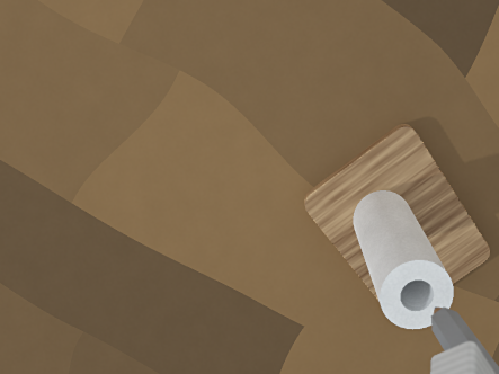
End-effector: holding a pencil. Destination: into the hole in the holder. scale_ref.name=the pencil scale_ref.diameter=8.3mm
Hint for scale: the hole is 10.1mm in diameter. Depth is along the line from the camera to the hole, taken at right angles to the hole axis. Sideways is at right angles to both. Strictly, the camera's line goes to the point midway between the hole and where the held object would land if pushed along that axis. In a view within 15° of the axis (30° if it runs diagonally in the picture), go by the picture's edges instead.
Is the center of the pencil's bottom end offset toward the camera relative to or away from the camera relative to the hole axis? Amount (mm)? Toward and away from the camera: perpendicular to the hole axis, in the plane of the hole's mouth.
0 mm

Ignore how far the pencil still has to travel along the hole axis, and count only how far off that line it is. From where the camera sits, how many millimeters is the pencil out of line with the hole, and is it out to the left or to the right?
3 mm, to the right

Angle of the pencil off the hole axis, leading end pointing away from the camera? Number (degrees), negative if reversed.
7.5

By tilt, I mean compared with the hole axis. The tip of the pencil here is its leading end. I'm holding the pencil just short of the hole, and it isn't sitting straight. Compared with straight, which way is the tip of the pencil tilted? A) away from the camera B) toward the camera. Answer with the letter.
A
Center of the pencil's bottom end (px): [435, 308]
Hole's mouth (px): [417, 295]
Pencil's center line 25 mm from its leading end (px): [457, 339]

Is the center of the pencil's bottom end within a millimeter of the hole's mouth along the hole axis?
No
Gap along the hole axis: 12 mm
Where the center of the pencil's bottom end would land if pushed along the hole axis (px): [426, 289]
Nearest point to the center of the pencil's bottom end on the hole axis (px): [425, 314]
